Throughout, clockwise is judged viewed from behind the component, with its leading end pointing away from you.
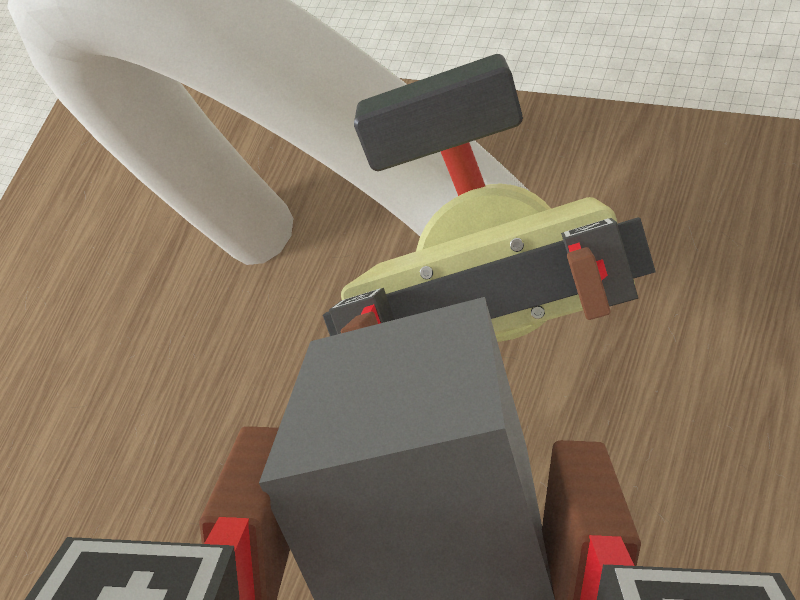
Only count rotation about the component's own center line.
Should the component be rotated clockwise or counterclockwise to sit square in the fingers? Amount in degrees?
Clockwise, 18°
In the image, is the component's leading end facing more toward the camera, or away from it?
Away
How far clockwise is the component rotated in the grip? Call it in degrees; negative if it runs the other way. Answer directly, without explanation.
-18
